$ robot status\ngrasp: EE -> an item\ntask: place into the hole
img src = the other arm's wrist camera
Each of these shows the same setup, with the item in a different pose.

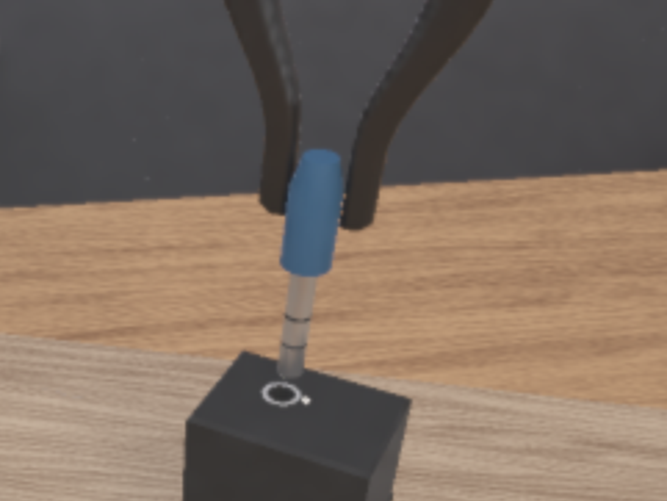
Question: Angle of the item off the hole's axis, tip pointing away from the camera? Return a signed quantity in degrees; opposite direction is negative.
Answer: 0.4
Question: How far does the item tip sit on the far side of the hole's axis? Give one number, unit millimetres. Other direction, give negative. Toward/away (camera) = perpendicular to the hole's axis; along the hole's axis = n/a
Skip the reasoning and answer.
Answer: 0.8
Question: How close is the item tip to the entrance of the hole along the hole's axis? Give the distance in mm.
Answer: 5.7 mm

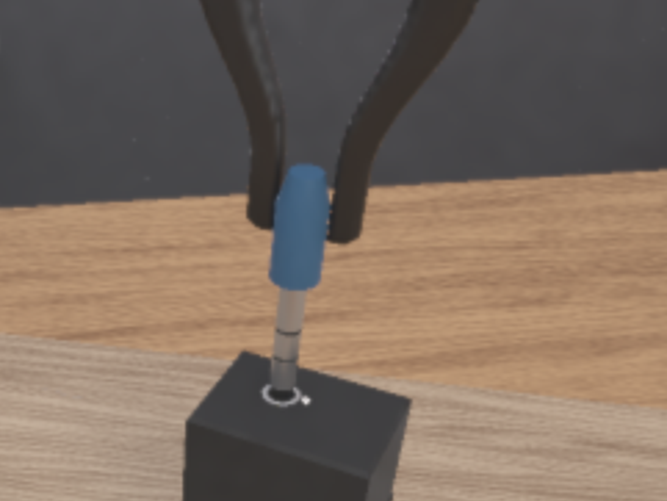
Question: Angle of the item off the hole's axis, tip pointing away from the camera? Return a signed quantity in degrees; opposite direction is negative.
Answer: 0.0
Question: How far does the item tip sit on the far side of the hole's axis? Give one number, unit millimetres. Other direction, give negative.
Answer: -0.3
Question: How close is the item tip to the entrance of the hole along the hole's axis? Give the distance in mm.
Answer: 2.4 mm

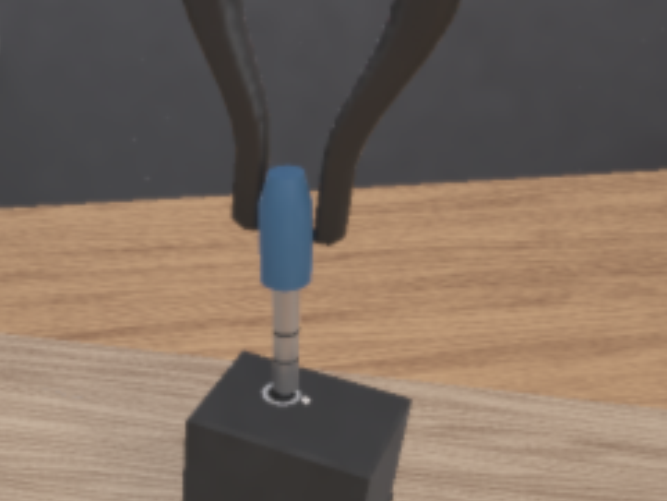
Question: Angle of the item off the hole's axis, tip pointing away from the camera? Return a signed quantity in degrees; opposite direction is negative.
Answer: -1.0
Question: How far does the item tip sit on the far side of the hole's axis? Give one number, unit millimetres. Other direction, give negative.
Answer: -0.7
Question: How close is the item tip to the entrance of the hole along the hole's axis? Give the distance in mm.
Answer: 2.0 mm

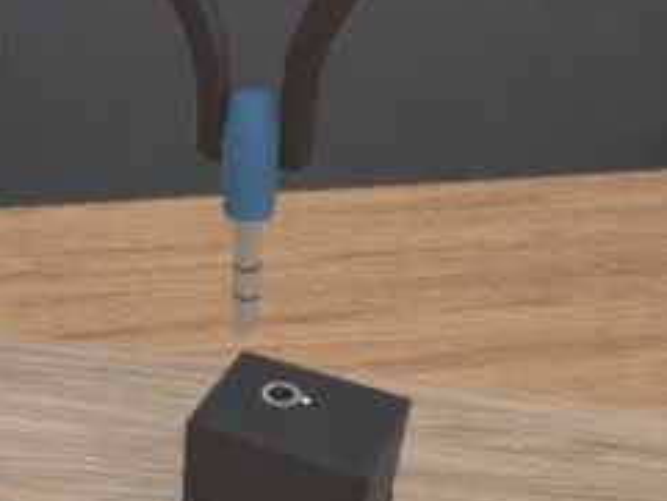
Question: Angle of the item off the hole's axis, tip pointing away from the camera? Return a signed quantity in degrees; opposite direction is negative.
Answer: -0.7
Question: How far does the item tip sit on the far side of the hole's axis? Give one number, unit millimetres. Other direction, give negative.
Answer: 1.9
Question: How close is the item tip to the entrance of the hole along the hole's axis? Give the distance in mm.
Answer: 16.7 mm

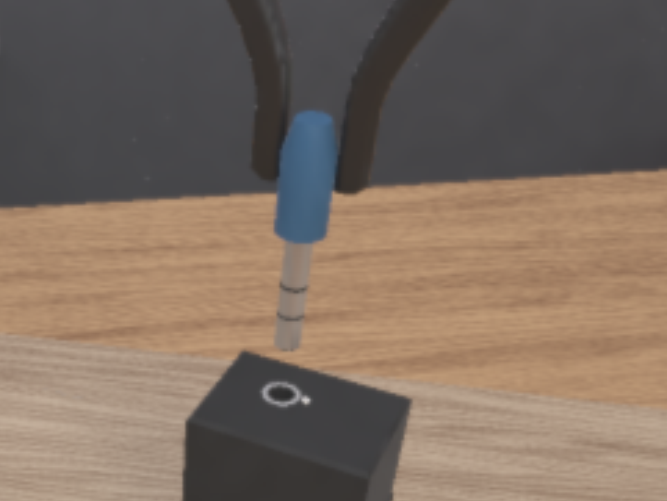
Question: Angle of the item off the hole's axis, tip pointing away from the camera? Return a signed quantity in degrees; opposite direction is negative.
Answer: 0.0
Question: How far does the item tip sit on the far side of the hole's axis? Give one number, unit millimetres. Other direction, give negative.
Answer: 0.0
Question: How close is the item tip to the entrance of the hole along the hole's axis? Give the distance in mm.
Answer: 13.8 mm

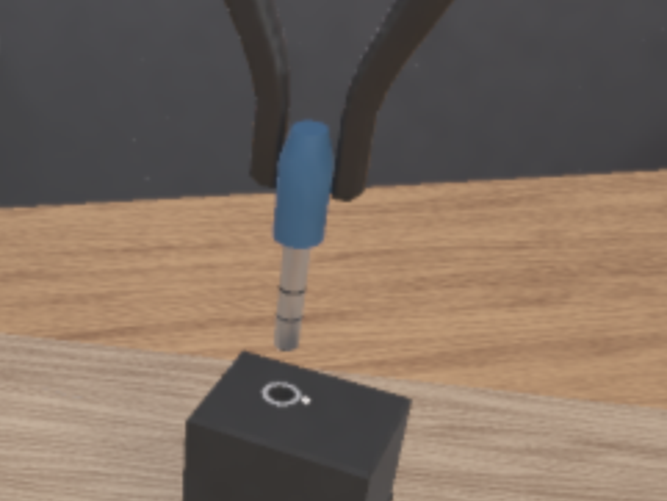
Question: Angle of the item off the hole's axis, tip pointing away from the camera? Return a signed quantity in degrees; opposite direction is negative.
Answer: 1.2
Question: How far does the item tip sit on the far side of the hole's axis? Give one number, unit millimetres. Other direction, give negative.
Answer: 6.1
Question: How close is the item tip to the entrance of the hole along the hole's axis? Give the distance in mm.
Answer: 9.8 mm

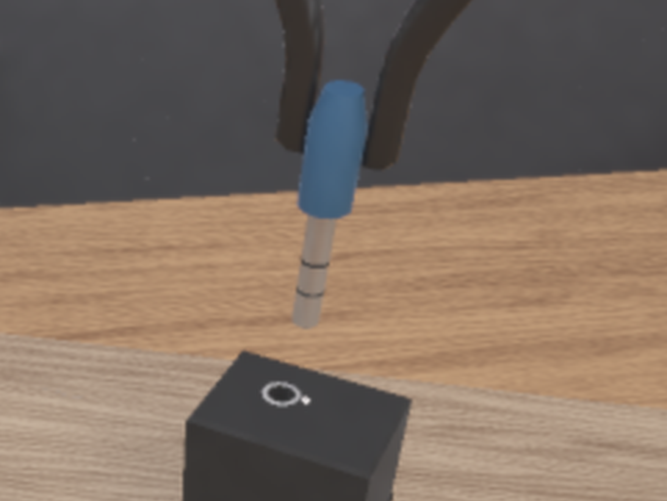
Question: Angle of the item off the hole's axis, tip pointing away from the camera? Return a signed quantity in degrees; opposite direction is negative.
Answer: 2.5
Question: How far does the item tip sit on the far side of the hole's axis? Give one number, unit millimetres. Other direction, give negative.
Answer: -1.5
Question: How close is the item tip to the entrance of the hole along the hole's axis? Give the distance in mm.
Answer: 21.6 mm

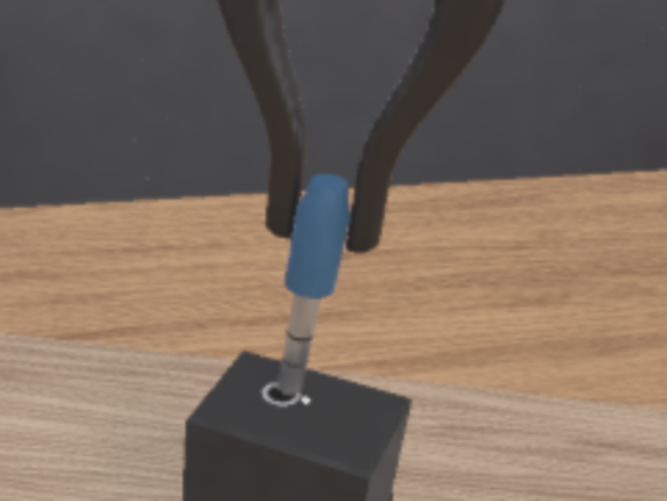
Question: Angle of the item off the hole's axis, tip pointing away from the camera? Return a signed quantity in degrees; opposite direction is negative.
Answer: 1.0
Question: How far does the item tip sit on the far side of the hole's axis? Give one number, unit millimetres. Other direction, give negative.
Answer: 1.7
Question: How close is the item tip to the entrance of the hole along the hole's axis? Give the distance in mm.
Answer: 0.3 mm
